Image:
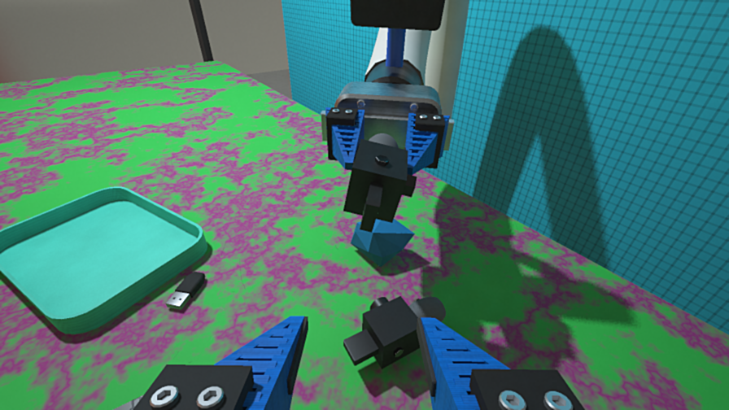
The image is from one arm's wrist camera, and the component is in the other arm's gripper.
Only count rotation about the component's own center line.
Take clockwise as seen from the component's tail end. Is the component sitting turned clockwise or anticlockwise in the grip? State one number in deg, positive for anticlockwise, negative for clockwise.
10
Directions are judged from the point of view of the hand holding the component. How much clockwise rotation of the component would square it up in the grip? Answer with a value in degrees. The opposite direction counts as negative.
10
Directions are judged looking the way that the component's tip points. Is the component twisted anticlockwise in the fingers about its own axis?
yes
